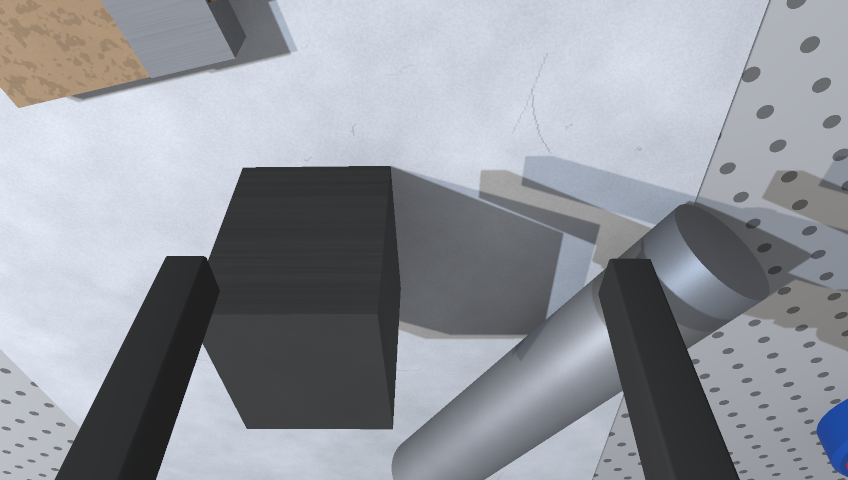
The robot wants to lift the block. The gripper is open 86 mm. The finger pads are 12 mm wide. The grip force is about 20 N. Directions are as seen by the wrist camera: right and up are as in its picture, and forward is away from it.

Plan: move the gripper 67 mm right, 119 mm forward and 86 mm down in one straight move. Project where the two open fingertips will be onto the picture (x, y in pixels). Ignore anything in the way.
(471, 460) and (674, 462)

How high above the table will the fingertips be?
52 mm

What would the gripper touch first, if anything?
The block

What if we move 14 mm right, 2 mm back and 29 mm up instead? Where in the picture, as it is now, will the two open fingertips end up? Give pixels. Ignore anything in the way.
(273, 142) and (670, 144)
